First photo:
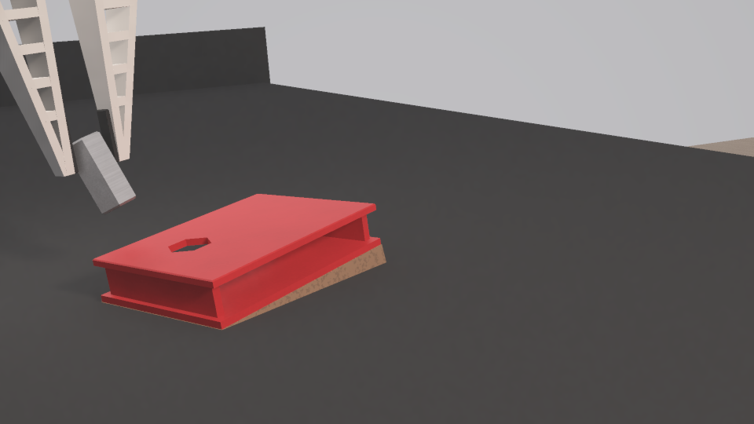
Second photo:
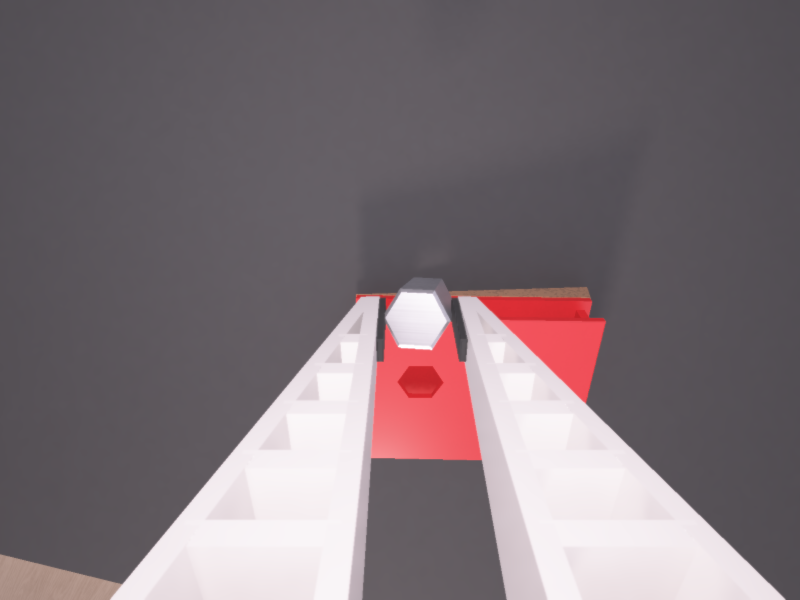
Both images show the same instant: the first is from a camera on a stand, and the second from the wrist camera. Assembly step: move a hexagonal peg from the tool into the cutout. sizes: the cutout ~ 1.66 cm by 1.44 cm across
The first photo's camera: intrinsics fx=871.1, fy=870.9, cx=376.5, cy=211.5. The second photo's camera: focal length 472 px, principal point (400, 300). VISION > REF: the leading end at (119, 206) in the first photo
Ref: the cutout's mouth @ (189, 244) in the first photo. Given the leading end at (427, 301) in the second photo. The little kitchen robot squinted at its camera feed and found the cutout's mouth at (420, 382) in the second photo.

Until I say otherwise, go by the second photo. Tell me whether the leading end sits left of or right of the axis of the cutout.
right
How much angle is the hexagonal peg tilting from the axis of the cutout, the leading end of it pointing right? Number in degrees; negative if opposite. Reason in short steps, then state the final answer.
Leading end at (427, 301)
20 mm back along its center line: (419, 313)
If it were straight, that would be at (428, 339)
The difference has a component of 8.3 px left
At about 3.91 px/mm, that's 8.3 / 3.91 = 2.1 mm
Its back end leans asin(2.1 / 20) = 6° that way, so its leading end points right
=> 6
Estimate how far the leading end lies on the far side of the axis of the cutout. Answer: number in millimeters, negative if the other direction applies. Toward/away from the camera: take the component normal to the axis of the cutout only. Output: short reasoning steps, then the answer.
The second photo: leading end at (427, 301), cutout at (420, 382)
The first photo: leading end at (119, 206), cutout at (189, 244)
Let g be the gap along the axis, d the offset away from the second photo's camera, and s the offset to the right in the second photo
s ≈ 2.9 mm
In the second photo it looks -23.5 mm out along the axis: 0.63 g + 0.78 d - 0.01 s = -23.5
In the first photo it looks 19.6 mm out along the axis: 0.96 g - 0.21 d + 0.18 s = 19.6
Solving: g = 11.3 mm, d = -39.2 mm
=> -39.2
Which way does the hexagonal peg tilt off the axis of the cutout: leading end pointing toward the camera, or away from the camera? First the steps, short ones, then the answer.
Leading end at (427, 301)
20 mm back along its center line: (419, 313)
If it were straight, that would be at (428, 339)
The difference has a component of 23.3 px toward the camera
At about 3.32 px/mm, that's 23.3 / 3.32 = 7.0 mm
Its back end leans asin(7.0 / 20) = 20° that way, so its leading end points away from the camera
=> away
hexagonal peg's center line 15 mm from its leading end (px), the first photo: (100, 172)
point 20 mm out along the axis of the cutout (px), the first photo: (178, 191)
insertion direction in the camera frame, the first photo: [0.13, 0.95, 0.28]
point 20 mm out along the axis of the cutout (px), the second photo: (421, 422)
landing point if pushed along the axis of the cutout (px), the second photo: (426, 284)
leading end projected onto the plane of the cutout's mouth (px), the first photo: (126, 234)
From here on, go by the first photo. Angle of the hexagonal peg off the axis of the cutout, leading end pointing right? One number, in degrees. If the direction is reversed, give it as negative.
17
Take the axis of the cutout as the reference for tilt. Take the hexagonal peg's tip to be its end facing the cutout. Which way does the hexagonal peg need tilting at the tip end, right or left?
Left
